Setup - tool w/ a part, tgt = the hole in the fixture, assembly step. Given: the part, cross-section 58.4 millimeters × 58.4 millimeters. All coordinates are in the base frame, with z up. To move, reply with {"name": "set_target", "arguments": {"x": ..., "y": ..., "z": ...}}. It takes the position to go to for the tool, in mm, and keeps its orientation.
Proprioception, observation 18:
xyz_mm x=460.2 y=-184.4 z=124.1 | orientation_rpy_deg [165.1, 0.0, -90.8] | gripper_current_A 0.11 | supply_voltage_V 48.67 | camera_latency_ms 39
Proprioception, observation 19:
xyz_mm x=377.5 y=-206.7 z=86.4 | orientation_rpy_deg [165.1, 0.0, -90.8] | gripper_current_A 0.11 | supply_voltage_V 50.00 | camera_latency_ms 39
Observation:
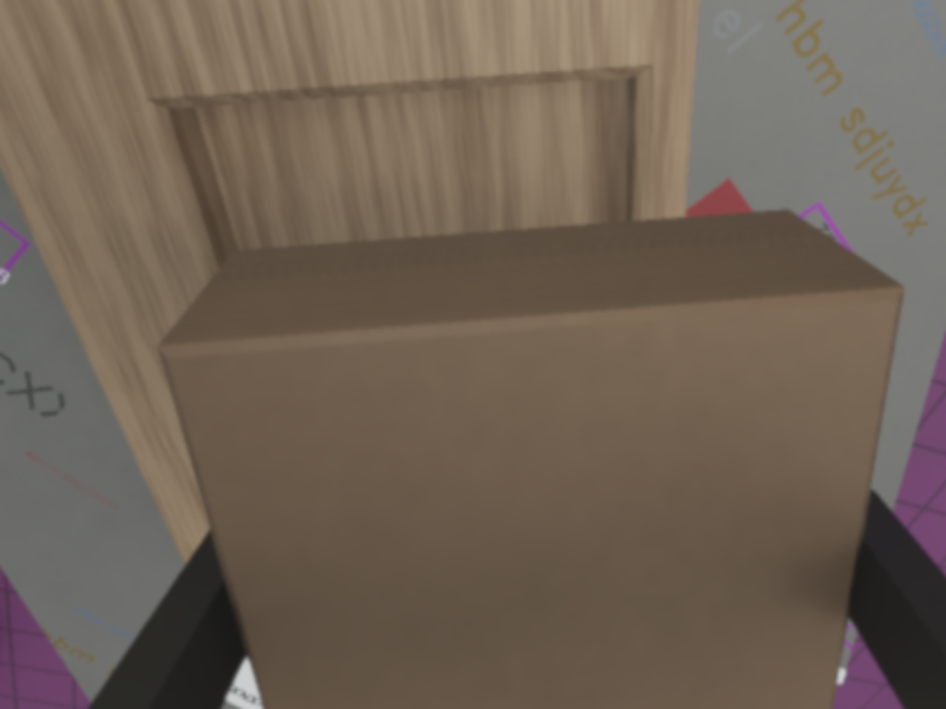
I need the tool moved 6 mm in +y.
{"name": "set_target", "arguments": {"x": 377.5, "y": -200.7, "z": 86.4}}

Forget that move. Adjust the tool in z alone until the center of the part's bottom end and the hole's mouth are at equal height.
{"name": "set_target", "arguments": {"x": 377.5, "y": -206.7, "z": 47.6}}

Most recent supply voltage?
50.00 V
